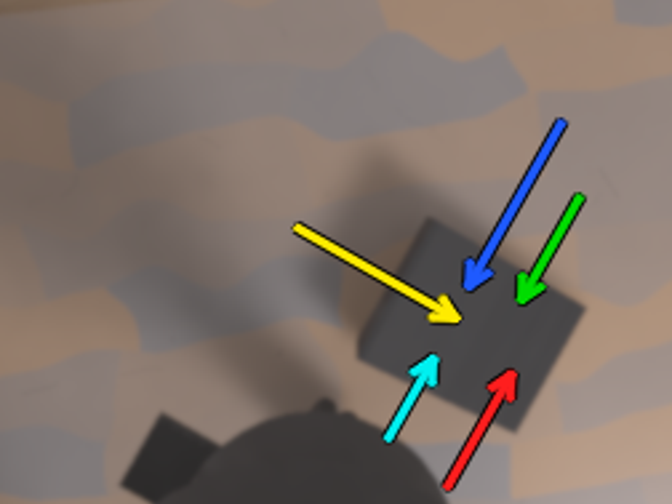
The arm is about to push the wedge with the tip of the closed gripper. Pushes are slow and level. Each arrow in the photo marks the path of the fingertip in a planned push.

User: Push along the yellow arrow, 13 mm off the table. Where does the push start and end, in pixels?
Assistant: From [297, 227] to [456, 318]

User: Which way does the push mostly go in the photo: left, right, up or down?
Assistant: right

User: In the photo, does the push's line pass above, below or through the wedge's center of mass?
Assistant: Through it

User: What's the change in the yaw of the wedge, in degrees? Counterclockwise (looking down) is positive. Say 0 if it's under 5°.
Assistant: 0
